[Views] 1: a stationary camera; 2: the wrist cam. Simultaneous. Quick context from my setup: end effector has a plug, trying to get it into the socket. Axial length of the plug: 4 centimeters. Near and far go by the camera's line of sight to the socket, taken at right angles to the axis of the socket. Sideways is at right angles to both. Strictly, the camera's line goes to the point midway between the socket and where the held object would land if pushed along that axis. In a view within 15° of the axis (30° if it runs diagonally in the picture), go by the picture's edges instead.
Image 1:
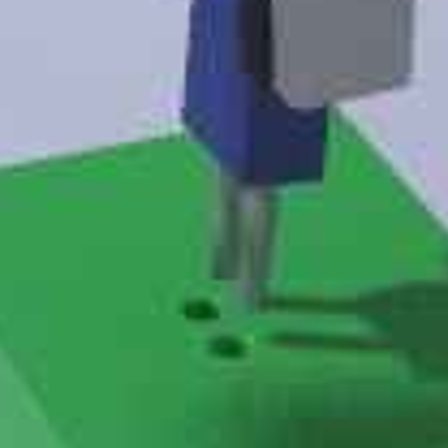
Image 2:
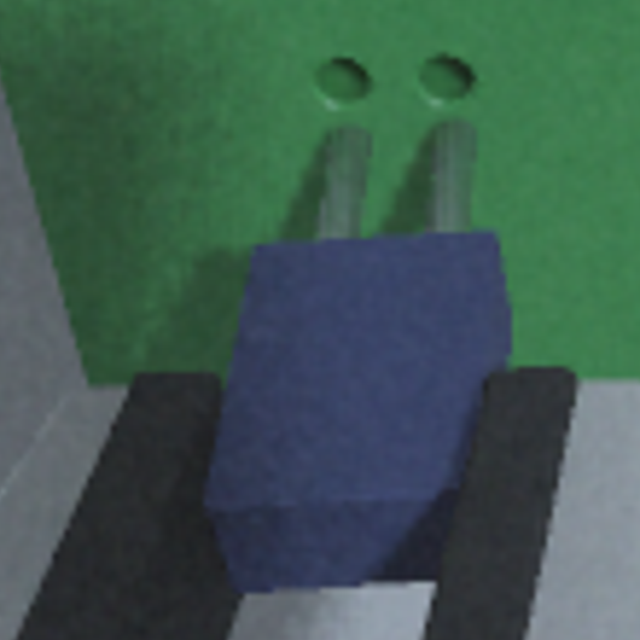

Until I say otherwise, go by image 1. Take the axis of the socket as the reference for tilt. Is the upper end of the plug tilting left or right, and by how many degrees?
Right, 5 degrees
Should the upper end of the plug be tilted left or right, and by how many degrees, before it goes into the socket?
Left, 5 degrees
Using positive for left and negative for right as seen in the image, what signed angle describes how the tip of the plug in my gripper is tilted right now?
5°
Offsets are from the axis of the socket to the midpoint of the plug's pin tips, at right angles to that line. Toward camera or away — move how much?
2.0 mm toward the camera.
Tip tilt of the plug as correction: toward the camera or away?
As correction, the tip should be tilted 6° away from the camera.
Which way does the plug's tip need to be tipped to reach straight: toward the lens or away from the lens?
Away from the lens, by 6°.
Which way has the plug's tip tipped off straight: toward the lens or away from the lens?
Toward the lens, by 6°.
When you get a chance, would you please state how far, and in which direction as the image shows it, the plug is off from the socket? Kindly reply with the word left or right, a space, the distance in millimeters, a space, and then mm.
right 2.2 mm
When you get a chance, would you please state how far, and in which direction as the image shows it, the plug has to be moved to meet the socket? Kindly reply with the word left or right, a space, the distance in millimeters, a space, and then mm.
left 2.2 mm
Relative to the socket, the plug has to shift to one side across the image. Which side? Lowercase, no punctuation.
left
